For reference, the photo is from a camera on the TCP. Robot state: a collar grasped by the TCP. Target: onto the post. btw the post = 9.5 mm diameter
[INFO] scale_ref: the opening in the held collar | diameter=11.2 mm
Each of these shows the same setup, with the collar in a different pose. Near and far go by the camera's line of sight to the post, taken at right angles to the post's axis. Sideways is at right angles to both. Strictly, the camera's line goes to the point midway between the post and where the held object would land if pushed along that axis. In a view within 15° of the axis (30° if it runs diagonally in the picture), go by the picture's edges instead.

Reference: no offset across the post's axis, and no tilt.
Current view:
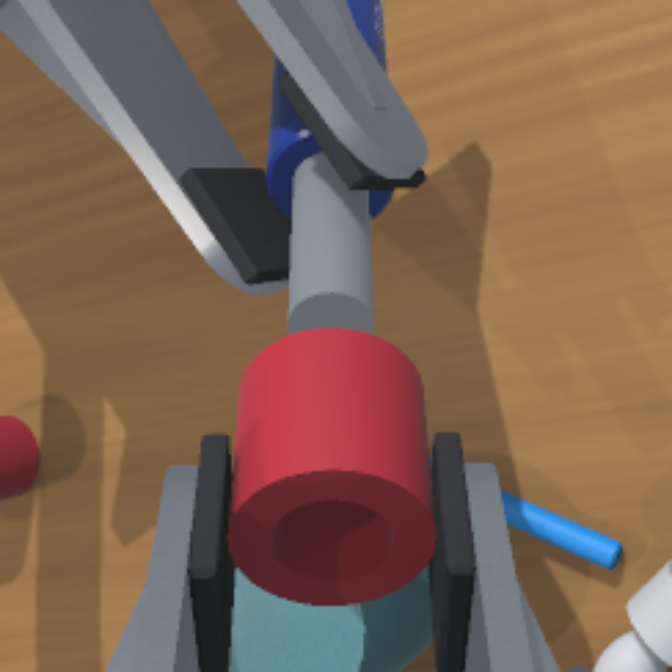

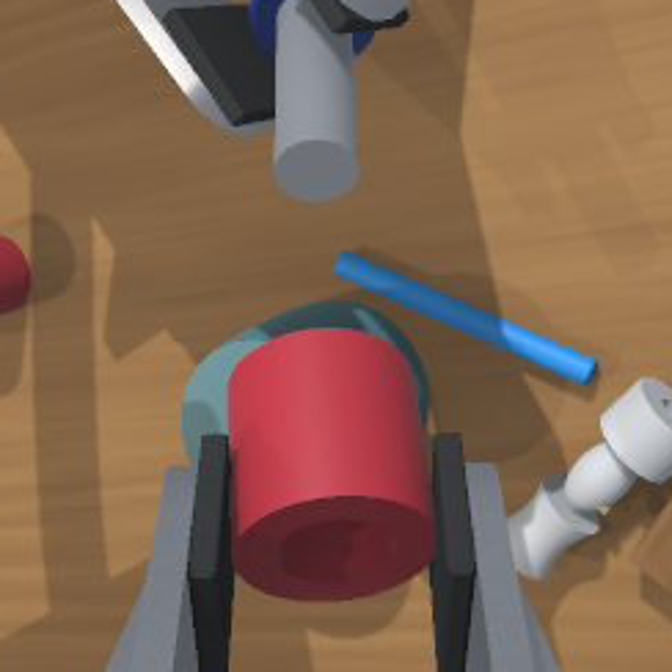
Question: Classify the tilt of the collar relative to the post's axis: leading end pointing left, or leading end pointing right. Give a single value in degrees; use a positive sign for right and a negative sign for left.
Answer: -3.4
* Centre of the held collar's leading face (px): [320, 386]

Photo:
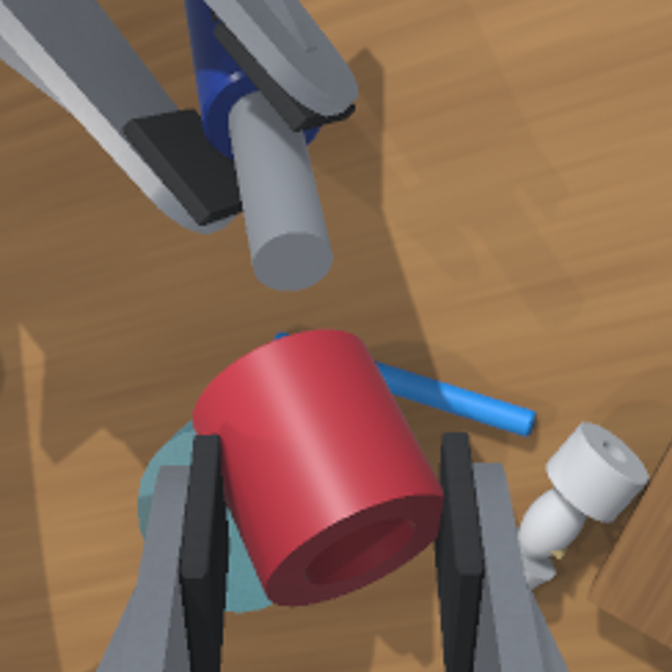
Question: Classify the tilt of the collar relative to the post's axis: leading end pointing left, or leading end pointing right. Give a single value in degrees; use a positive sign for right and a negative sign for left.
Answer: -13.6
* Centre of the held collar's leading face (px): [281, 387]

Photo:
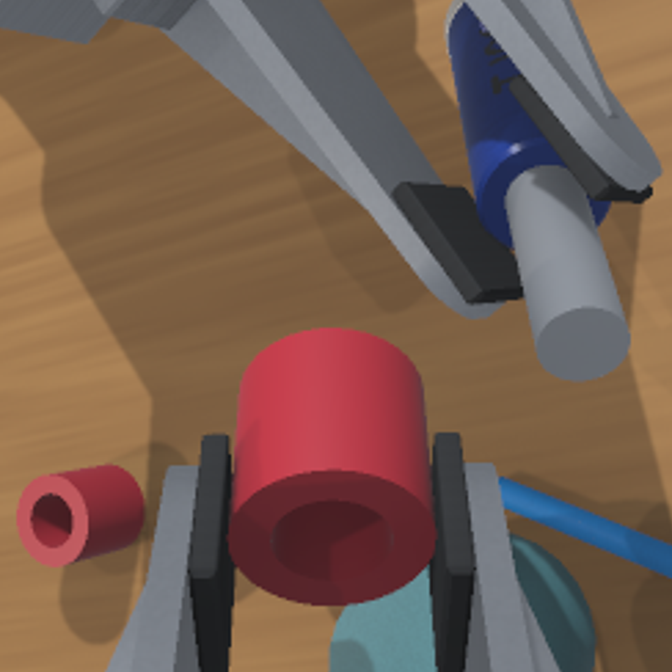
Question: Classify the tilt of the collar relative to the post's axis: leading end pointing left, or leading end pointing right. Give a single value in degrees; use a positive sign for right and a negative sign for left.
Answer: +0.3
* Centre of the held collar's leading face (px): [331, 396]

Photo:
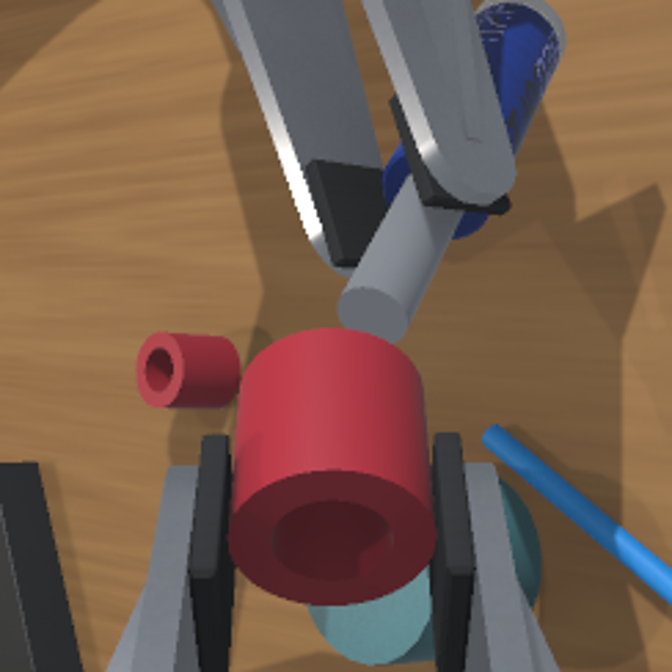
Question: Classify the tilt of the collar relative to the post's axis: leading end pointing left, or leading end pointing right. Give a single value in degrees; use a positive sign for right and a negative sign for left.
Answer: -18.7
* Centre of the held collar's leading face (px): [331, 396]

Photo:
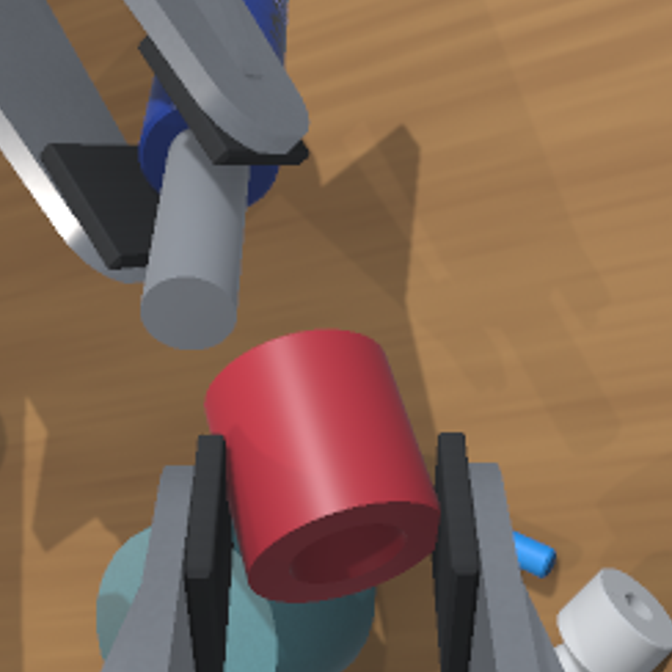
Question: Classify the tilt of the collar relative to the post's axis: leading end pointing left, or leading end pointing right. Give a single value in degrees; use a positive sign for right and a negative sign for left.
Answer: -16.6
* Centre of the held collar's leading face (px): [296, 384]

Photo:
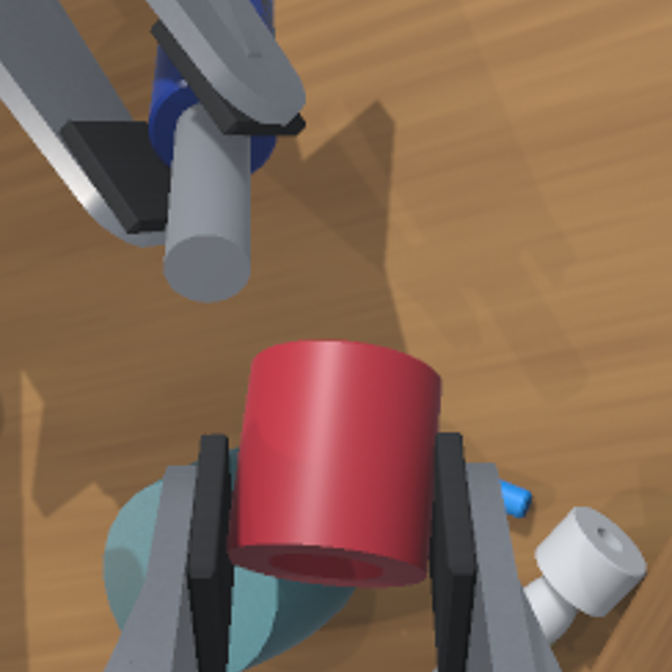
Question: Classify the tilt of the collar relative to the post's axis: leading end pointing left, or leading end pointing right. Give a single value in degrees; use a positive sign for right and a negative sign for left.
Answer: +8.3
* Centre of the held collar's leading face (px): [346, 373]

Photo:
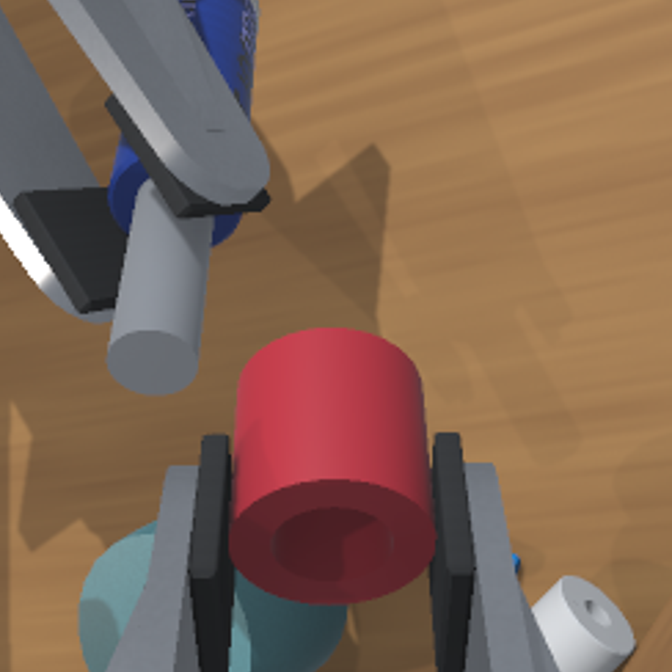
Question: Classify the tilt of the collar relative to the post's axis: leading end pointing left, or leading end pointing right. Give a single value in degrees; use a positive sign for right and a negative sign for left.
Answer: -0.5
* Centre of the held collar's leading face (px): [330, 392]
